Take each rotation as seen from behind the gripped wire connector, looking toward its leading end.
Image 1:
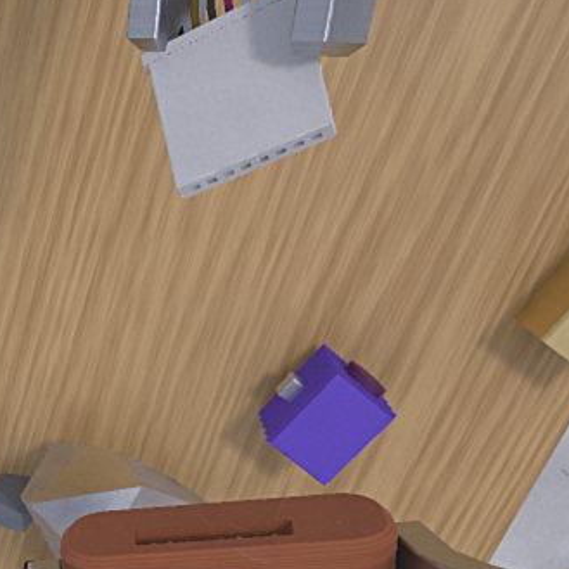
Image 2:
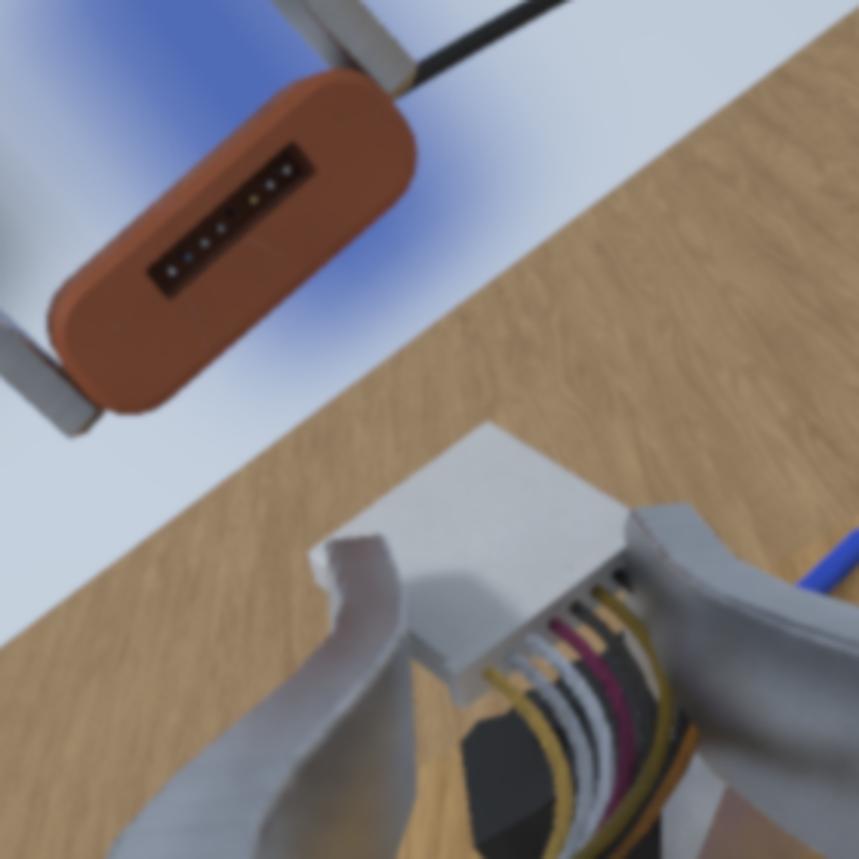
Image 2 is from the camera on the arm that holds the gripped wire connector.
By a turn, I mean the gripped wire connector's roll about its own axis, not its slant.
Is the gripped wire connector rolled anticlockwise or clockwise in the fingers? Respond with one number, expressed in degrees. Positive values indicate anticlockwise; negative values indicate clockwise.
11
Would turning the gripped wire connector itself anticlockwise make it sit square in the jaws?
No
